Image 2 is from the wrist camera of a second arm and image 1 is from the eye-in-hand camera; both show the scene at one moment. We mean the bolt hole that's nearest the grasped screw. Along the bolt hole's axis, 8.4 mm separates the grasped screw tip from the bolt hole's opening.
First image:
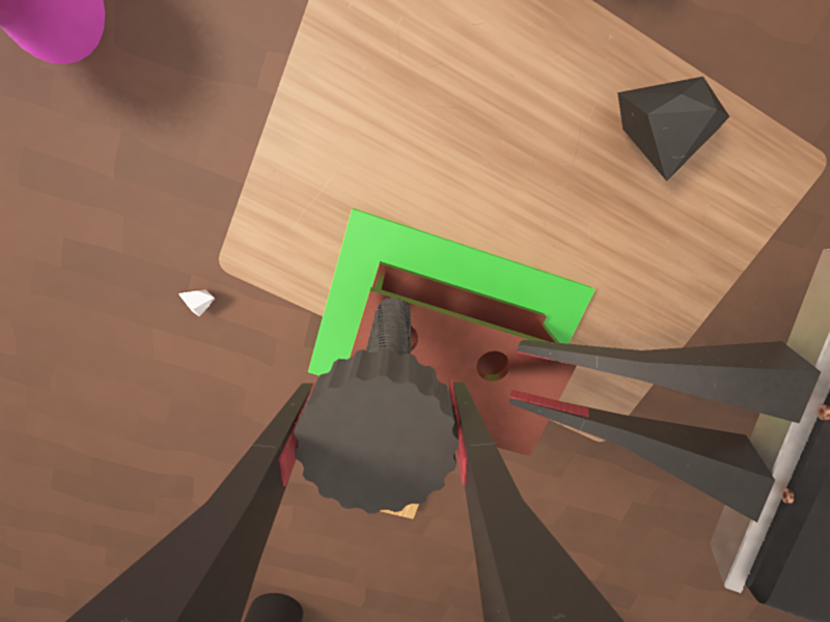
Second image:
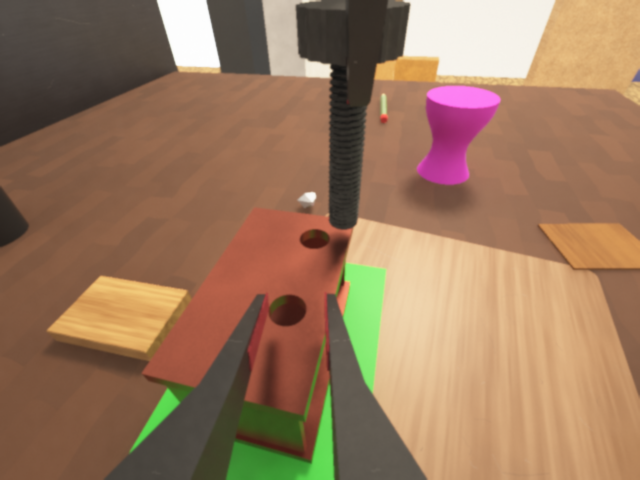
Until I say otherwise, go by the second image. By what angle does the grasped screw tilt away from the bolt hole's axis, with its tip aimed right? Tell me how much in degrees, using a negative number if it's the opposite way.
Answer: -0.4
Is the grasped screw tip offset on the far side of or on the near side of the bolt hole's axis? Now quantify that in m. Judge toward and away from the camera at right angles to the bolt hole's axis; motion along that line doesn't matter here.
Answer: far side, 0.0045 m
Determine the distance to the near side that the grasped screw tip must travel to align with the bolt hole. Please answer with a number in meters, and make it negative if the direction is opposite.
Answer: 0.0045
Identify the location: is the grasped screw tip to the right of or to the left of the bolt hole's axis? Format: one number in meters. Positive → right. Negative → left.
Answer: 0.0155
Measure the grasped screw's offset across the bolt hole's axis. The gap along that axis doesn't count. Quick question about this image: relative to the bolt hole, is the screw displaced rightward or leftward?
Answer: It's displaced rightward.
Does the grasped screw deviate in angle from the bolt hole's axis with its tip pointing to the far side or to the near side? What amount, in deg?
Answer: far side, 0.2 degrees
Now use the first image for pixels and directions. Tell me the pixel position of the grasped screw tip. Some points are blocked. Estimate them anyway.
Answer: (393, 313)
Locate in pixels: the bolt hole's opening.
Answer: (400, 338)
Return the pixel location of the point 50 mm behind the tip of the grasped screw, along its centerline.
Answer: (387, 364)
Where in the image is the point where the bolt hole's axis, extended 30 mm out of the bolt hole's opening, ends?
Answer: (398, 368)
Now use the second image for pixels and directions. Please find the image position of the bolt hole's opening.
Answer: (314, 238)
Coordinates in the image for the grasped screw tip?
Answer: (343, 221)
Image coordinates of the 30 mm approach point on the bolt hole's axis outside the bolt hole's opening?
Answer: (312, 192)
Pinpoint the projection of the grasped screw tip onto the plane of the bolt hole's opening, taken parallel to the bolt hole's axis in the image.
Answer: (342, 233)
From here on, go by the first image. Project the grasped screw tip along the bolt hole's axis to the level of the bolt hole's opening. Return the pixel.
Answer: (394, 307)
